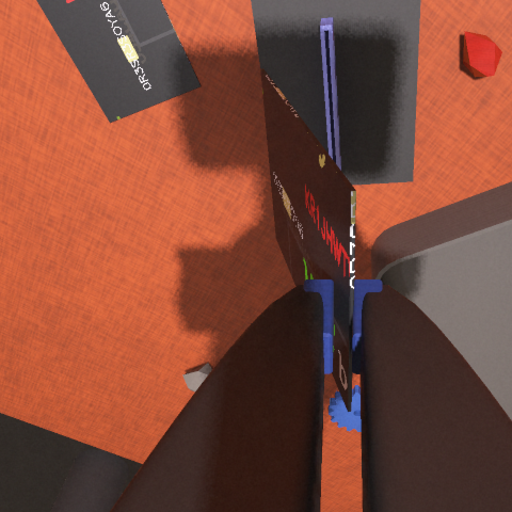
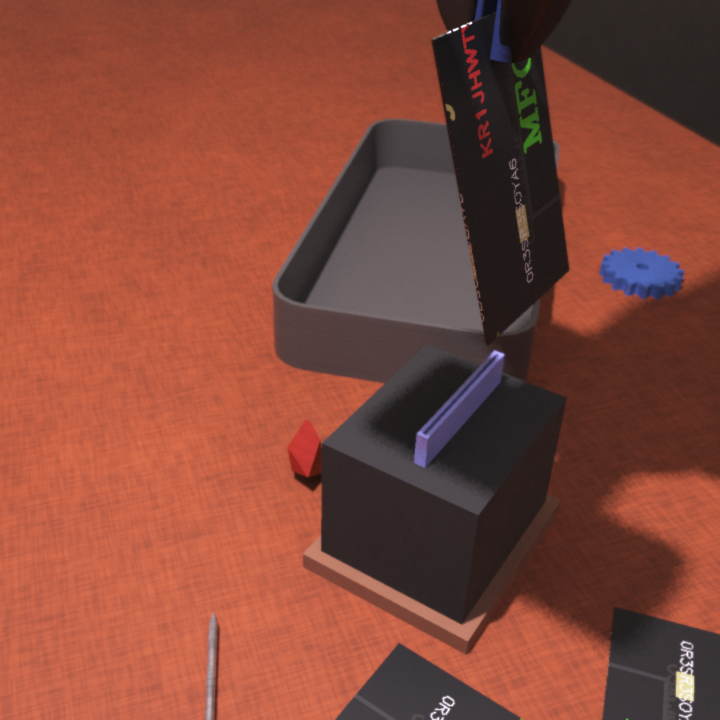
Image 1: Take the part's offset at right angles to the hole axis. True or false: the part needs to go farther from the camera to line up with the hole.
False
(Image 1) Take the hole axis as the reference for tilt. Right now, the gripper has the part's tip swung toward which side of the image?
Left
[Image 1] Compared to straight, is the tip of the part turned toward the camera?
No
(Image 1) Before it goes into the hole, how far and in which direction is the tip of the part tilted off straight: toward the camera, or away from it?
5° away from the camera
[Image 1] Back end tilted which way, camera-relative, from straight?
Toward the camera.
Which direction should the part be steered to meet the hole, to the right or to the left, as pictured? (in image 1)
It should be steered to the right.
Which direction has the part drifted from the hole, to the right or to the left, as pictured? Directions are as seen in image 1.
It has drifted to the left.
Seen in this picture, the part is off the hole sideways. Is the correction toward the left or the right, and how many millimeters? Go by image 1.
Toward the right, 18 mm
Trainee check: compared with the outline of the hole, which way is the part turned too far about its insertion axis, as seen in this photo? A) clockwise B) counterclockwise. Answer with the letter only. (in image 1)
A
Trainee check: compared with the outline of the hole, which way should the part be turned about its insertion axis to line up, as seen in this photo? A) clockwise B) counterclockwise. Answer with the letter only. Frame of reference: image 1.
B
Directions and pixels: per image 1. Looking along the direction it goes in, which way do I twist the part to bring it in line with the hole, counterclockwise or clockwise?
Twist it 3° counterclockwise.
